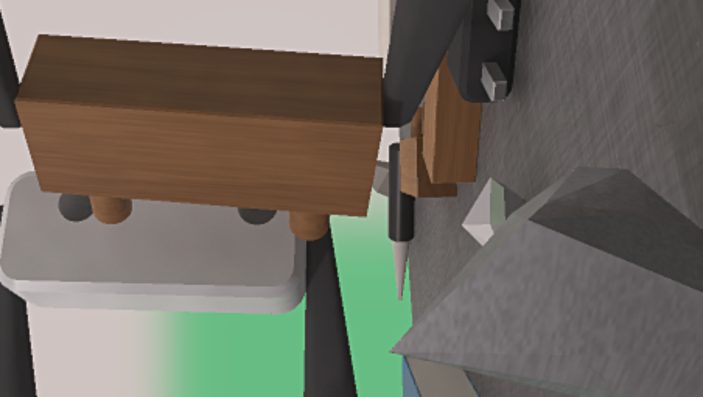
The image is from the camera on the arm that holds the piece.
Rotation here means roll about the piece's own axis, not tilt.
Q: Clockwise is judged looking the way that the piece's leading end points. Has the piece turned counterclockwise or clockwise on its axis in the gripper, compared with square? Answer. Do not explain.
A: Clockwise
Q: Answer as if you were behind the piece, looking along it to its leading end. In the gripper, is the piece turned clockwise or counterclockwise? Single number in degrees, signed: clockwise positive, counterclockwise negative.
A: 6
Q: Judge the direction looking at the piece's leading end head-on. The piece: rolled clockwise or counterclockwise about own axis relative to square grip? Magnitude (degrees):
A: 6 deg counterclockwise
